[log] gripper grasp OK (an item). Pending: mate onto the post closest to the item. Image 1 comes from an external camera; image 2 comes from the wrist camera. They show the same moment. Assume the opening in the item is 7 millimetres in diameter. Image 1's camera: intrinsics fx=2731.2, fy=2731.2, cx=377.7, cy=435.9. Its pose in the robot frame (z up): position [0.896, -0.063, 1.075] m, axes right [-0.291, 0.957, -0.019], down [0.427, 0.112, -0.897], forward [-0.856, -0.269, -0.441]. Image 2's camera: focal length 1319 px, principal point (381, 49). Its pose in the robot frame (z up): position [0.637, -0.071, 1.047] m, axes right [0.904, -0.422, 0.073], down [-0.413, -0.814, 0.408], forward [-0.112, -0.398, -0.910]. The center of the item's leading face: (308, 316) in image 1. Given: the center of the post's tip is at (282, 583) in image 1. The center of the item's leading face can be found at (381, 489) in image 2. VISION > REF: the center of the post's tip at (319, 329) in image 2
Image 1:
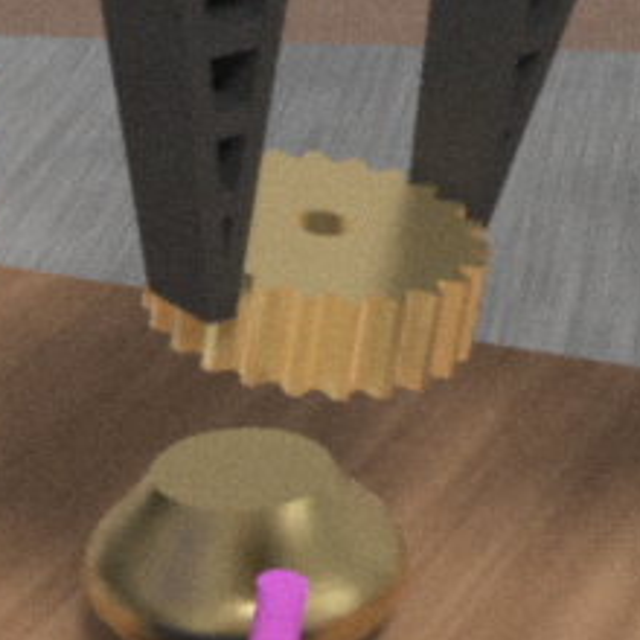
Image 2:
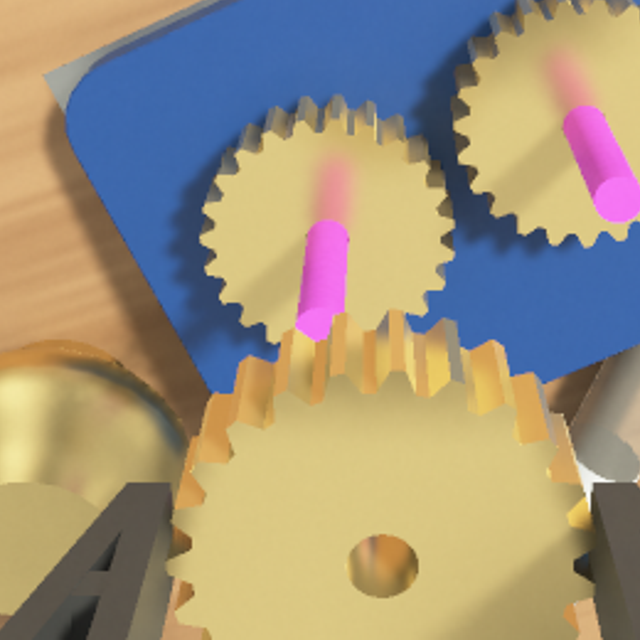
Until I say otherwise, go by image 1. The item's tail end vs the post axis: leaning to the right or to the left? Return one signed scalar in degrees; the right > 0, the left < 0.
+1
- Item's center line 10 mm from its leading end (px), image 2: (382, 547)
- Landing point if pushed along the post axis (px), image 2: (380, 297)
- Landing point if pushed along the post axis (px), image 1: (264, 620)
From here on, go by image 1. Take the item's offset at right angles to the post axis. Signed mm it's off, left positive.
2 mm
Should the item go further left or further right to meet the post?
right
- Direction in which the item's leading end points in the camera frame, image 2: [-0.01, -0.25, 0.97]
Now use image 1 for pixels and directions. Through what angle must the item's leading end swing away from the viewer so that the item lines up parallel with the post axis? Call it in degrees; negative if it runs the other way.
-1
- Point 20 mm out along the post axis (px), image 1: (301, 456)
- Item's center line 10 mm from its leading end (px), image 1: (319, 244)
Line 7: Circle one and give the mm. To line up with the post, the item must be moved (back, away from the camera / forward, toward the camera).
Back, away from the camera, 10 mm
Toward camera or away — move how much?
10 mm away from the camera.
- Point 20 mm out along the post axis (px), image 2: (312, 405)
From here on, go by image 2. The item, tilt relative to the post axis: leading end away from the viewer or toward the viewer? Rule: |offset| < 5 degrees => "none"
none
